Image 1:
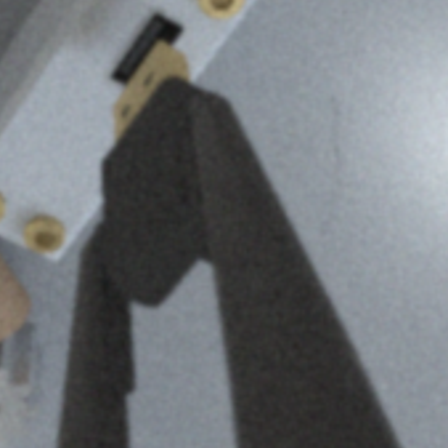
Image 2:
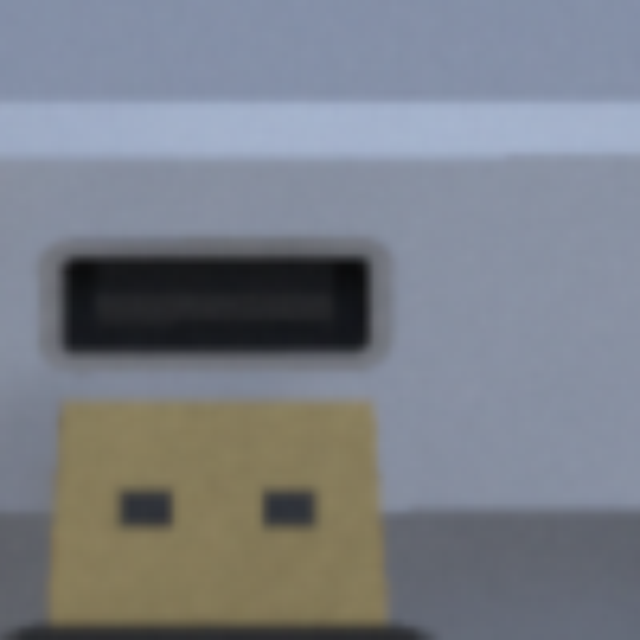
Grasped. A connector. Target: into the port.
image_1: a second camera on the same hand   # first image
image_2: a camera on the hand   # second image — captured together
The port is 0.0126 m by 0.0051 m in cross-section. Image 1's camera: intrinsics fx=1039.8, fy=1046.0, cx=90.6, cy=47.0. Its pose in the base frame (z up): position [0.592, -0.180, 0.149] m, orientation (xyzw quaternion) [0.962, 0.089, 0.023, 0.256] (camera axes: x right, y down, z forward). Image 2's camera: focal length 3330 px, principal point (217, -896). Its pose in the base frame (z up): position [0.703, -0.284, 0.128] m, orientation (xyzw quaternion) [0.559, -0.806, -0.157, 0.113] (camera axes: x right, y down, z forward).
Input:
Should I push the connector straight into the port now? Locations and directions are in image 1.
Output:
Yes. It's lined up and straight, so push it straight in.
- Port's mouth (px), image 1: (146, 52)
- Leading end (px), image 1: (149, 80)
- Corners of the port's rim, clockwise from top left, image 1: (155, 10), (186, 27), (138, 93), (108, 77)
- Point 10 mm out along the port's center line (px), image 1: (150, 90)
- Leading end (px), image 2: (217, 440)
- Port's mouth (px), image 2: (215, 304)
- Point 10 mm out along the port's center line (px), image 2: (217, 494)
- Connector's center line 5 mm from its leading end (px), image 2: (217, 541)
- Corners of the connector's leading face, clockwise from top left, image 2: (60, 394), (375, 394), (373, 485), (62, 485)
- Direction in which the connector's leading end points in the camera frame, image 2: [0.00, -0.37, 0.93]
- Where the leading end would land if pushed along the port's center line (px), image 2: (216, 304)
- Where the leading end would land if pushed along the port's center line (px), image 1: (146, 53)
